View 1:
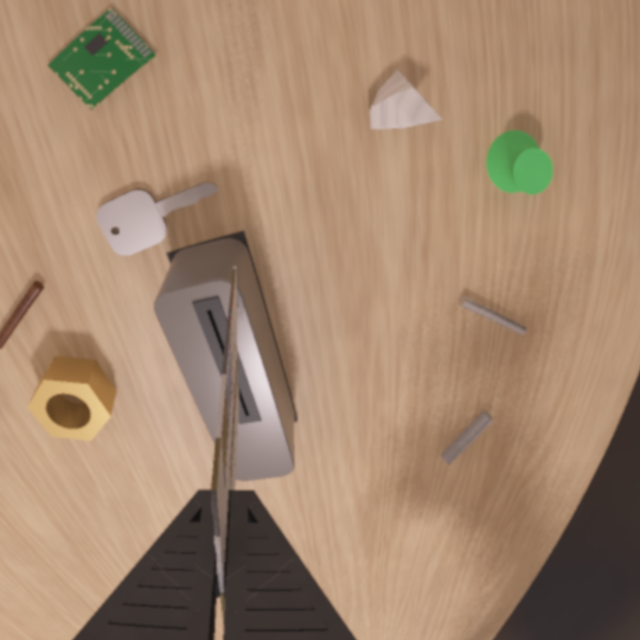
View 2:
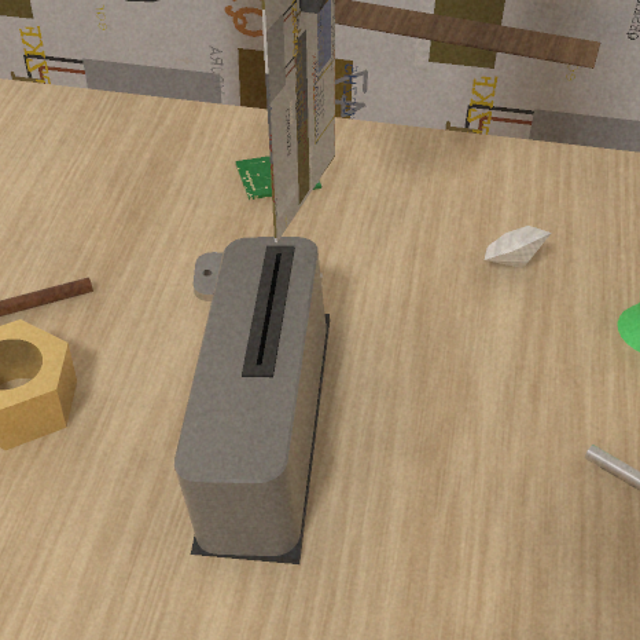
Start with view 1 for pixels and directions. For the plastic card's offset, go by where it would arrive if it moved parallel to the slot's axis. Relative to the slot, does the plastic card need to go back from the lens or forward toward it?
Back from the lens, 29 mm.

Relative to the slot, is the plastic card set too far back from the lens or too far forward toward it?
Too far forward toward the lens, 29 mm.

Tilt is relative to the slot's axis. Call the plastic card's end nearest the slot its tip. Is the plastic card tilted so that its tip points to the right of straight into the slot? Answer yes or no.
no

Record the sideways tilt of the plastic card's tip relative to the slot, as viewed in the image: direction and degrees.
Left, 1.9°

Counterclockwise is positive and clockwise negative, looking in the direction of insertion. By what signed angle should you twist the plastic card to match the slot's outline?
+14.9°

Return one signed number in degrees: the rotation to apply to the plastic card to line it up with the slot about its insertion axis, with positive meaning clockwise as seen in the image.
-14.9

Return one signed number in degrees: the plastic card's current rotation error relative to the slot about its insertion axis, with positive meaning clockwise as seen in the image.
14.9

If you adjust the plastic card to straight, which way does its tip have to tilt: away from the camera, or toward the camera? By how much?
Toward the camera, 4.9 degrees

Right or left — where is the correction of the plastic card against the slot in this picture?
Left

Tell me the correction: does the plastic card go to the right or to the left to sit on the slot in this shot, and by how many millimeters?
To the left, 1 millimeter
